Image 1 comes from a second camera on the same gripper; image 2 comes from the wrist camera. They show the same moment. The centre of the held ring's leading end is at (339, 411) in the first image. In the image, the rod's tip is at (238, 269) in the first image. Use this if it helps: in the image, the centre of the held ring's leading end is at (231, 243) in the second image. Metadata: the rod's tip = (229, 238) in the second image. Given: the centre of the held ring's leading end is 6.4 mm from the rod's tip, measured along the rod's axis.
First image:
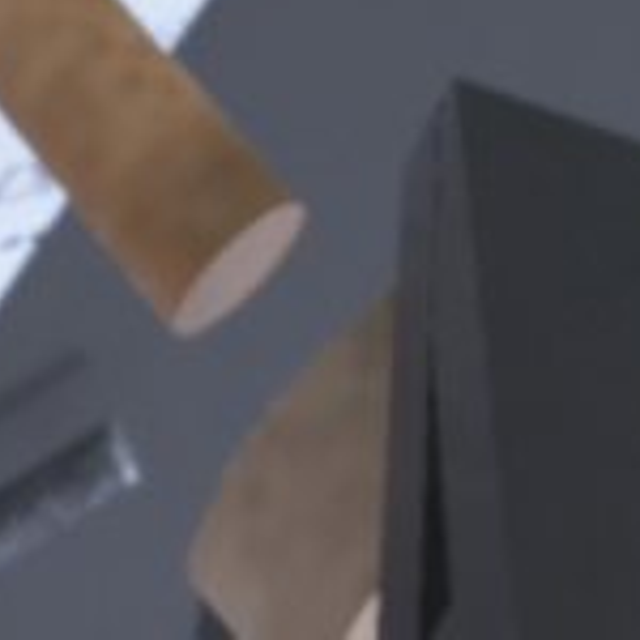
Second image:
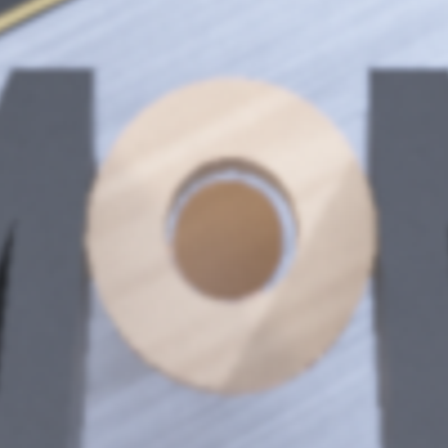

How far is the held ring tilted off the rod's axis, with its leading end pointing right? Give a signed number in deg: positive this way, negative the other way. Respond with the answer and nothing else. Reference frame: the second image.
3
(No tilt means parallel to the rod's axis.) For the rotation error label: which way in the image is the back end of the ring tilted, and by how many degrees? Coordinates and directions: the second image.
Left, 3°
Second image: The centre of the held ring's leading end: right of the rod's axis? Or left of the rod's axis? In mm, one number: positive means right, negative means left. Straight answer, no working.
-0.3
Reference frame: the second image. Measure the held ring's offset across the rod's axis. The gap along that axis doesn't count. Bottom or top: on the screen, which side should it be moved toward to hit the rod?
top
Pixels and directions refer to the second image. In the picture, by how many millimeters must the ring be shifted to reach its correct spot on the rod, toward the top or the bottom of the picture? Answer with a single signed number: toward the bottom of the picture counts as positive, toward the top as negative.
-0.9 mm
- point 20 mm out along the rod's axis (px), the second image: (252, 191)
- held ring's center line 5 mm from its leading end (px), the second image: (231, 232)
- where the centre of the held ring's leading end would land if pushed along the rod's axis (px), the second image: (224, 256)
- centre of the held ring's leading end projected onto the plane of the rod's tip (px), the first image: (225, 273)
